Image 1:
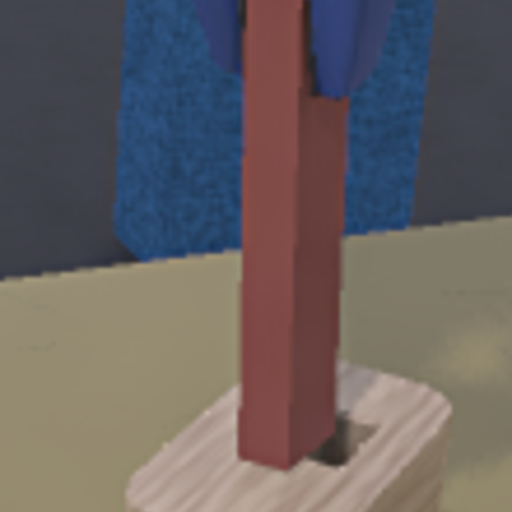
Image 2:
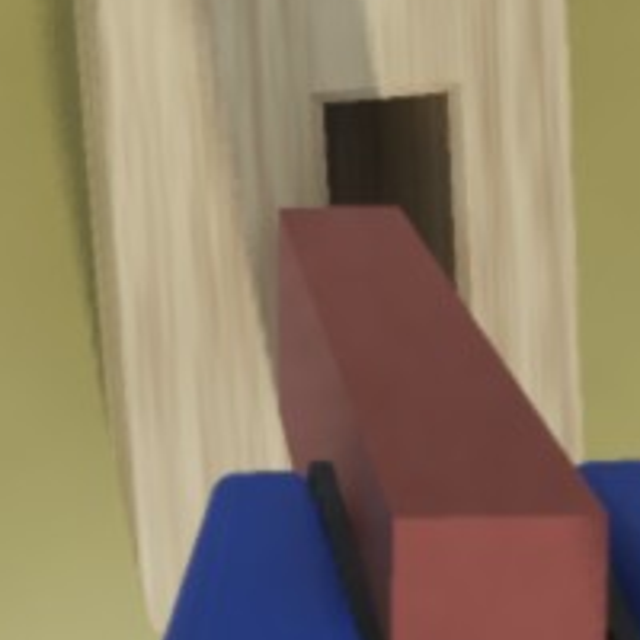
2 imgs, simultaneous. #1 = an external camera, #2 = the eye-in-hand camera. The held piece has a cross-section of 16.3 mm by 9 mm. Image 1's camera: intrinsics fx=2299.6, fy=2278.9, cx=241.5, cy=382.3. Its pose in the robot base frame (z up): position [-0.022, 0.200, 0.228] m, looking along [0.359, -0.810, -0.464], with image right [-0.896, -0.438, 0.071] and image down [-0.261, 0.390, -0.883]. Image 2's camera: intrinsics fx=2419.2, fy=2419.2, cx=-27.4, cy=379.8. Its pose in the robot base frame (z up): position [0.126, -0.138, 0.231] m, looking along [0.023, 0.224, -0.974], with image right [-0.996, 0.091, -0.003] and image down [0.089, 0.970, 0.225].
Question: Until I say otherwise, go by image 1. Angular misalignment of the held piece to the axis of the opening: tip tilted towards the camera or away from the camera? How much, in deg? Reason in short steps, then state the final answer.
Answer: If it were straight, the held piece would be seen about 61° from end-on
It's seen about 62° from end-on
Its rear end leans 62 - 61 = 1° away from the camera, so its tip points towards the camera
Answer: towards, 1 deg
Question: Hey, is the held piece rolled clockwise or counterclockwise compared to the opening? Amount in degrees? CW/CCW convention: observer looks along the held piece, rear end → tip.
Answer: clockwise, 3 deg
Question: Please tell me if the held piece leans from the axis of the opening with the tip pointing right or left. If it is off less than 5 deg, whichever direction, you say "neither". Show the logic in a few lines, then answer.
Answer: Tip at (287, 445)
50 mm back along its center line: (295, 154)
If it were straight, that would be at (313, 159)
The difference has a component of 18.6 px left
At about 6.62 px/mm, that's 18.6 / 6.62 = 2.8 mm
Its rear end leans asin(2.8 / 50) = 3° that way, so its tip points right
Answer: neither
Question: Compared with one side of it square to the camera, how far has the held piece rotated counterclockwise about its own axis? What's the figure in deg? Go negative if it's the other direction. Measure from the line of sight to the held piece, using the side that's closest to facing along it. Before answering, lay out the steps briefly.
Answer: Across its tip, its midline runs from (262, 438) to (311, 452)
Square to the camera, that would run from (258, 444) to (315, 446)
So it's rolled about 28° clockwise
Answer: -28
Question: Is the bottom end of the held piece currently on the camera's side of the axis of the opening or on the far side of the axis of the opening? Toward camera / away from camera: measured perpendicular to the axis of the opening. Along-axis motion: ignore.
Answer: camera's side
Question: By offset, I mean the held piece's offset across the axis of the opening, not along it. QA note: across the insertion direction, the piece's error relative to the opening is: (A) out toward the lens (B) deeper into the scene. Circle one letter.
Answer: A
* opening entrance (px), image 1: (332, 436)
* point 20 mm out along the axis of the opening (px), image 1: (343, 327)
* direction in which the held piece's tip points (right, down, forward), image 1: [-0.02, 0.90, 0.44]
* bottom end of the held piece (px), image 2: (337, 312)
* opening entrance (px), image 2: (392, 208)
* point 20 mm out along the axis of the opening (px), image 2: (441, 254)
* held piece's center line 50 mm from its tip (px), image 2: (410, 487)
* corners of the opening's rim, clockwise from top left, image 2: (323, 104), (449, 93), (460, 310), (336, 321)
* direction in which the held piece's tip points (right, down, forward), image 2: [0.06, -0.23, 0.97]
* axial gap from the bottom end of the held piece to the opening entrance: 0.4 mm
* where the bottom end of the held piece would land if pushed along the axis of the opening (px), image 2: (337, 310)
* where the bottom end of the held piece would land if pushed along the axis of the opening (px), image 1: (286, 447)
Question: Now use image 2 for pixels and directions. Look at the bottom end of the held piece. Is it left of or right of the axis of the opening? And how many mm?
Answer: left, 4.0 mm
